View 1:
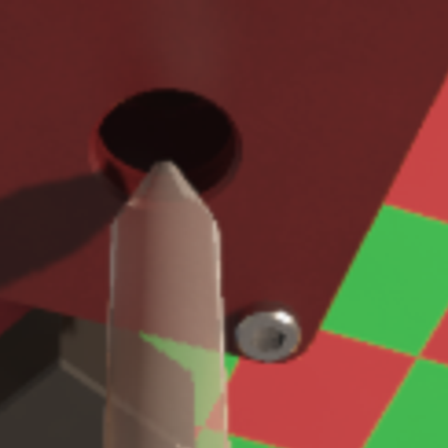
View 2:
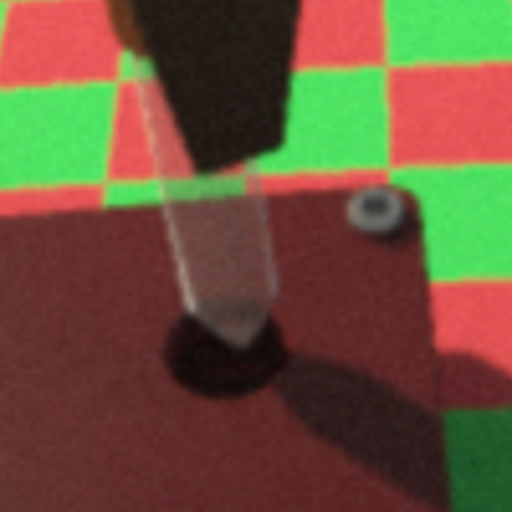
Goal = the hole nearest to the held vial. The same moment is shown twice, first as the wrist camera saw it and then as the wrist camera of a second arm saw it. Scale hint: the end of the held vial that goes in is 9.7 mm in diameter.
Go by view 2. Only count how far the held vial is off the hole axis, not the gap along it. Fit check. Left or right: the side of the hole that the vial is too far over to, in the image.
Right
